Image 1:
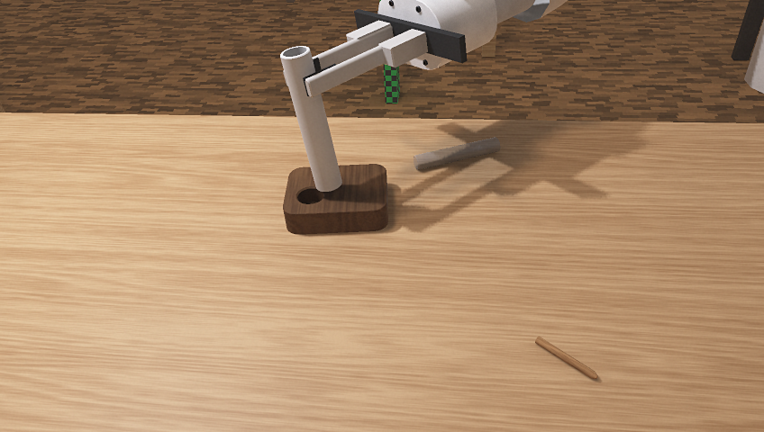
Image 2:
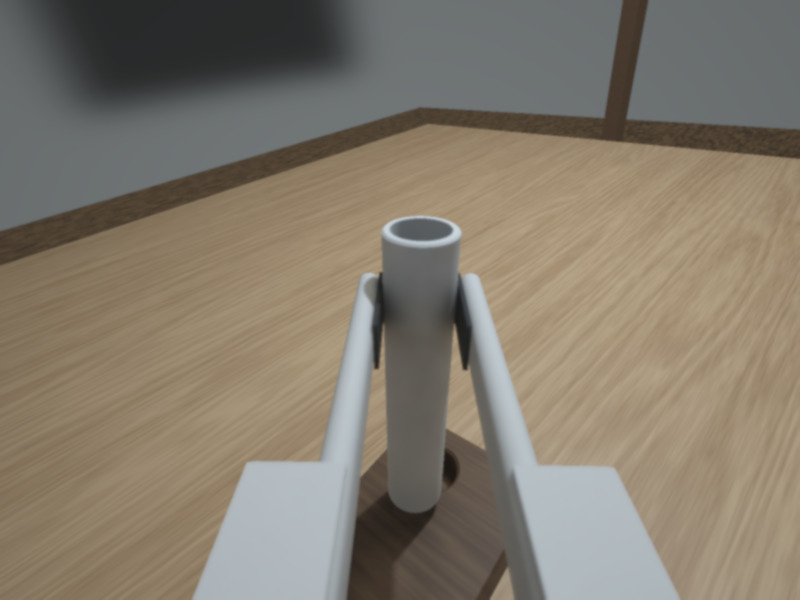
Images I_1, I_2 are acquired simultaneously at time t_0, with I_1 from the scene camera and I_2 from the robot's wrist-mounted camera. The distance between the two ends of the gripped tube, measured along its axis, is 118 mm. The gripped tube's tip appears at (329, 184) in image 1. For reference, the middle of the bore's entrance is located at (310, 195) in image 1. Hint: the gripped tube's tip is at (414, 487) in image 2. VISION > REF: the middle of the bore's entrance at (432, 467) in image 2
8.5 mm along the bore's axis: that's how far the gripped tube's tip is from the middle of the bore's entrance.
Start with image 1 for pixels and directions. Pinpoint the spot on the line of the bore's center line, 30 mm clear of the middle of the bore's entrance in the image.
(306, 165)
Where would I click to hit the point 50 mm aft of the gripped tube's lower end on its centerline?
(315, 132)
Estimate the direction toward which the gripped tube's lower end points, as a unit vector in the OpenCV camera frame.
[0.16, 0.80, 0.58]
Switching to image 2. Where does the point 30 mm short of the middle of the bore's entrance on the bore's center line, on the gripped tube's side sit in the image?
(428, 426)
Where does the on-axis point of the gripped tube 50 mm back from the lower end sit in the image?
(416, 403)
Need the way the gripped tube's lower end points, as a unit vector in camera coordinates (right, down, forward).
[0.00, 0.86, 0.52]
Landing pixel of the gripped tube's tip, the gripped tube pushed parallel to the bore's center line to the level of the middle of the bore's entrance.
(416, 498)
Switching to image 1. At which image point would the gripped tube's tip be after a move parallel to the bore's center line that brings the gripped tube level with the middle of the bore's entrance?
(330, 192)
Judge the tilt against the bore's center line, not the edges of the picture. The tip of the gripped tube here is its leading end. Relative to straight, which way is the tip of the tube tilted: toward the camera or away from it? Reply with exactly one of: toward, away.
toward
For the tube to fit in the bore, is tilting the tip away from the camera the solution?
Yes
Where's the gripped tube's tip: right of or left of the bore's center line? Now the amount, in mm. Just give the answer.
right, 16.7 mm
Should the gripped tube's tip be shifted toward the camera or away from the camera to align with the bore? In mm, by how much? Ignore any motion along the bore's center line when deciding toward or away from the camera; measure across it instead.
toward, 0.2 mm
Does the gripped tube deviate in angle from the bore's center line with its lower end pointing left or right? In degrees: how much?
right, 6°
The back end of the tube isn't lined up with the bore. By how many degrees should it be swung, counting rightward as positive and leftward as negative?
+6°
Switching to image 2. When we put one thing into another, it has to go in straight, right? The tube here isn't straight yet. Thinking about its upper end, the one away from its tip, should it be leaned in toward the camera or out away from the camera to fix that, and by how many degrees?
In toward the camera, 3 degrees.
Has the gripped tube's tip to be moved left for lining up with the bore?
no
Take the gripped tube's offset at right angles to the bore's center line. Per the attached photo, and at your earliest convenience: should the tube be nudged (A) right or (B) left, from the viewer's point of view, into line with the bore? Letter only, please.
A
